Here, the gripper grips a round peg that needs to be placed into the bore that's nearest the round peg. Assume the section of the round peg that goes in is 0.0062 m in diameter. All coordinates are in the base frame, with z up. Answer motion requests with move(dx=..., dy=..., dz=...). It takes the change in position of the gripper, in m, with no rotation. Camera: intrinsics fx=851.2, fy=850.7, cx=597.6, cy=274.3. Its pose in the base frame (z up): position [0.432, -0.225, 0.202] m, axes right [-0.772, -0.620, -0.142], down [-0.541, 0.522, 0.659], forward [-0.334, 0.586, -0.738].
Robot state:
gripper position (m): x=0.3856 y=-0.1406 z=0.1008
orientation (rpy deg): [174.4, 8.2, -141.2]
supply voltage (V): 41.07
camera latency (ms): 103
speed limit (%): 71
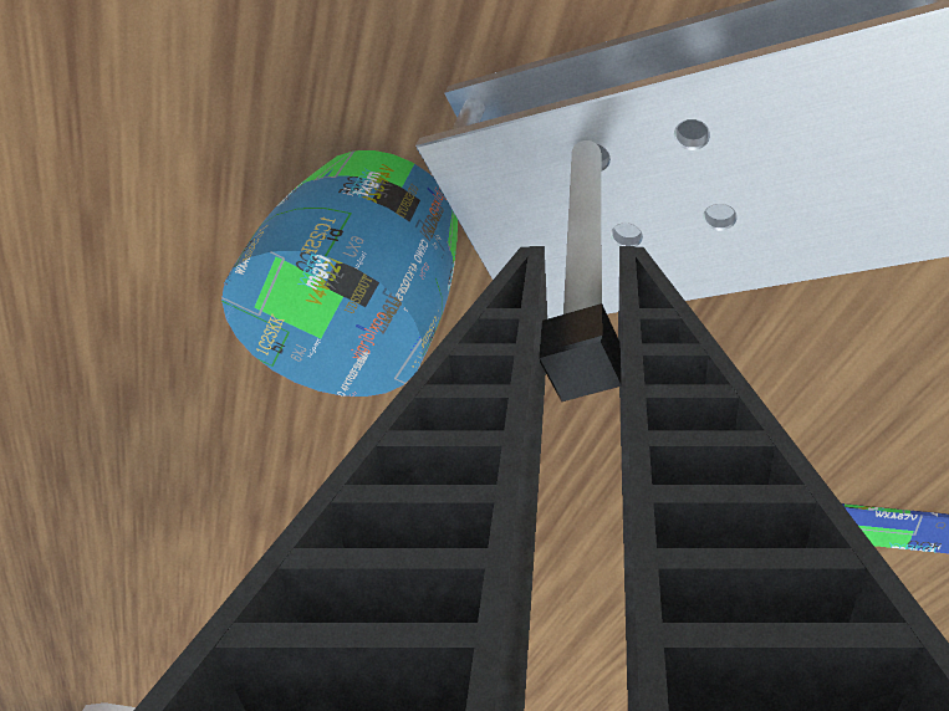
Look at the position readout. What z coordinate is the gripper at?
0.1008 m
